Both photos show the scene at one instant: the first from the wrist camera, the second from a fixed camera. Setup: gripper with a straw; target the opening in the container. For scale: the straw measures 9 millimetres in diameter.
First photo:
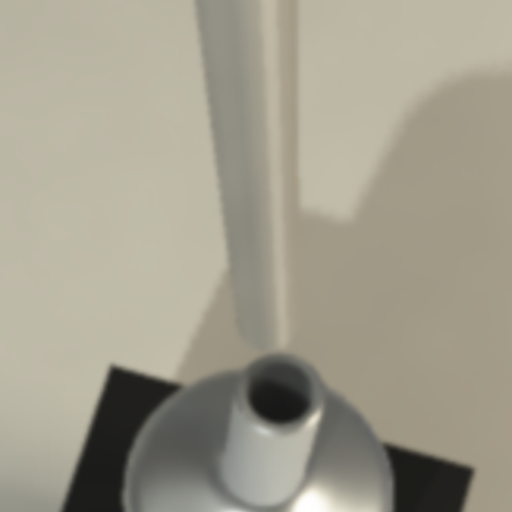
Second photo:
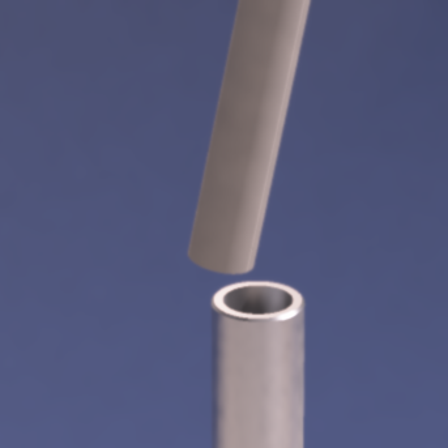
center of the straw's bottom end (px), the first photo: [268, 320]
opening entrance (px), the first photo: [280, 393]
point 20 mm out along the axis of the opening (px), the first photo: [293, 335]
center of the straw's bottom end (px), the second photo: [220, 259]
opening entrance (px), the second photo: [257, 299]
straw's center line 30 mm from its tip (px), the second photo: [263, 52]
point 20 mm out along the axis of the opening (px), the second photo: [258, 165]
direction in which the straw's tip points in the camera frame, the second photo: [-0.21, 0.88, 0.42]
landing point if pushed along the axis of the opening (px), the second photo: [220, 317]
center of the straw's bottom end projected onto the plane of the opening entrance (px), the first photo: [263, 345]

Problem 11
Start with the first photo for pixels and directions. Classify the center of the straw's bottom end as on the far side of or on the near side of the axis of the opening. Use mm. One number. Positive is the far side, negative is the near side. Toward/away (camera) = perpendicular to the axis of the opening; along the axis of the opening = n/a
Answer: +7

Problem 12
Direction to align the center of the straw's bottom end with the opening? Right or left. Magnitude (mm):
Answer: right, 4 mm

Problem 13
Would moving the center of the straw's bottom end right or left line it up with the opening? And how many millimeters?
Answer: right, 4 mm

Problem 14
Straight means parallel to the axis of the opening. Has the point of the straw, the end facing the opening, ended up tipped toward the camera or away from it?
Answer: Away from it

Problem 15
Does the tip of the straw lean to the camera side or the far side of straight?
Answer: It leans to the far side, by 10°.

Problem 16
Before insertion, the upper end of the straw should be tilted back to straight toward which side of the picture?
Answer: Right

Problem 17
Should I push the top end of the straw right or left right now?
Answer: Right

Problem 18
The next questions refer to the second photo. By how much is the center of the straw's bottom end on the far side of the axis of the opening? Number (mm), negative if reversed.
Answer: -6

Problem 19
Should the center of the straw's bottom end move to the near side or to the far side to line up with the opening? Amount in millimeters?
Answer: far side, 6 mm
